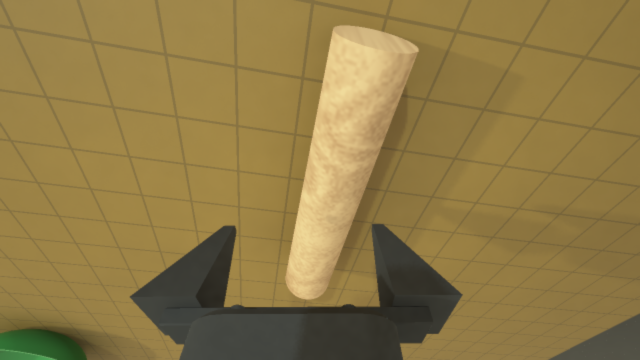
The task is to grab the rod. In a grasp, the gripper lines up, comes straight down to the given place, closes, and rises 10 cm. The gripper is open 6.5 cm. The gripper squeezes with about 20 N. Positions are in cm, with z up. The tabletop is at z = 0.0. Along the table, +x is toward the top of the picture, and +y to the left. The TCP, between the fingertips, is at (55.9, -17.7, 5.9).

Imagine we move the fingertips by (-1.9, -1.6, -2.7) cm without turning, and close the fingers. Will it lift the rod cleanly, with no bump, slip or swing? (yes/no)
no

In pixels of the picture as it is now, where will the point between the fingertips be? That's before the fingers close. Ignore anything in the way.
(333, 213)

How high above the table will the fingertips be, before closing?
3.1 cm
